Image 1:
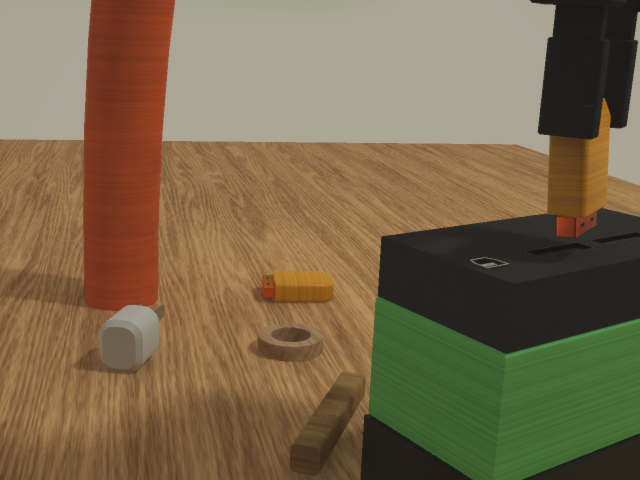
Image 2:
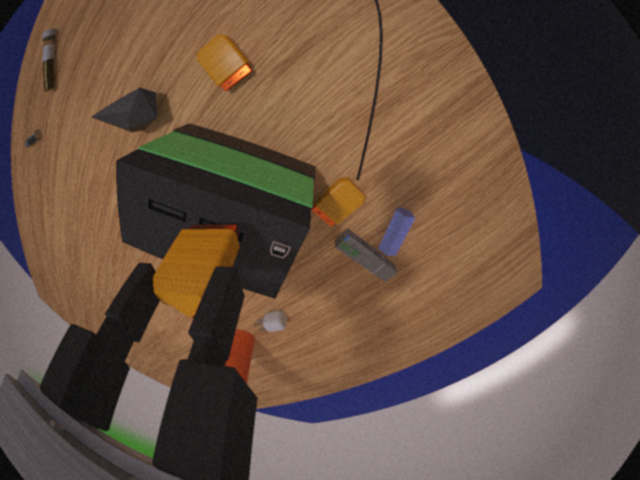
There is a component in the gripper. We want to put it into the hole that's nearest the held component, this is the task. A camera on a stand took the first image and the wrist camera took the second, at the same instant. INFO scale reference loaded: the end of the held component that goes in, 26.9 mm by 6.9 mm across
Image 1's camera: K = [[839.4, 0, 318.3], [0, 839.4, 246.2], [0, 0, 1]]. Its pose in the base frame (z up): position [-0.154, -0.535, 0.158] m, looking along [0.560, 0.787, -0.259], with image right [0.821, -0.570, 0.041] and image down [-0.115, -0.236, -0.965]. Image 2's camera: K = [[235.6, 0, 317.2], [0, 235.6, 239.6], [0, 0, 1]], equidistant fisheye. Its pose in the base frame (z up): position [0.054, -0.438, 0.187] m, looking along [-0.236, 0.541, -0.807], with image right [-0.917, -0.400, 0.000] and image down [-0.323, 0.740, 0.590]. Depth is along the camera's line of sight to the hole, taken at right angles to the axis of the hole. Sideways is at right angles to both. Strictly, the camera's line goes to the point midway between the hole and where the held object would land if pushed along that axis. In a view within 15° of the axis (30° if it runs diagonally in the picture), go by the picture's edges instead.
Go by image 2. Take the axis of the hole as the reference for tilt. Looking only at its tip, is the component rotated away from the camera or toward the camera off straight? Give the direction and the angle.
Toward the camera, 4.5°
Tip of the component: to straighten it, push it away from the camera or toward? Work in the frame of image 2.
Away
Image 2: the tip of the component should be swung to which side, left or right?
right
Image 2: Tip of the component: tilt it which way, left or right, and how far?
2.3° to the right
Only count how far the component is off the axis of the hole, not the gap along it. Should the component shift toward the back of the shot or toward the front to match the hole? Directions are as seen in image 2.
Toward the back
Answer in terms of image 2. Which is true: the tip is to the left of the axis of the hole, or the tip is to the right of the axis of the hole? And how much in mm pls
Left, 2.9 mm
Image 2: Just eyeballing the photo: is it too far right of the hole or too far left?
It's too far left.
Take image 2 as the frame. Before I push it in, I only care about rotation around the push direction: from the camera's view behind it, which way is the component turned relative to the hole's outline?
Counterclockwise
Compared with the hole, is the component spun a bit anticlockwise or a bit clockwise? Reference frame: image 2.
anticlockwise
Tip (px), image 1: (576, 230)
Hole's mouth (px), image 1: (559, 249)
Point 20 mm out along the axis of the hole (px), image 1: (566, 192)
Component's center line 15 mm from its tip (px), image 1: (578, 186)
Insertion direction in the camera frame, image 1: [-0.04, 0.97, 0.26]
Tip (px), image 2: (214, 229)
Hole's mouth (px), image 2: (220, 230)
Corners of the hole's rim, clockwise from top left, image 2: (199, 216), (244, 233), (242, 242), (197, 227)
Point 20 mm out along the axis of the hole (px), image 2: (207, 253)
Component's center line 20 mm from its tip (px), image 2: (199, 257)
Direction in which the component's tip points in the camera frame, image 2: [0.02, -0.66, 0.75]
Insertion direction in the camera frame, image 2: [0.00, -0.59, 0.81]
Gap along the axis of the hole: 7.6 mm
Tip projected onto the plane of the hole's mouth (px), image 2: (219, 222)
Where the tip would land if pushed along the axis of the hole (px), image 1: (573, 252)
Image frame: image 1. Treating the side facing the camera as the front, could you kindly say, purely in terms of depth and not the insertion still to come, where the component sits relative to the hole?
In front of it
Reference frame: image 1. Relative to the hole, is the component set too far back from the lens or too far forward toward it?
Too far forward toward the lens, 1.6 mm.
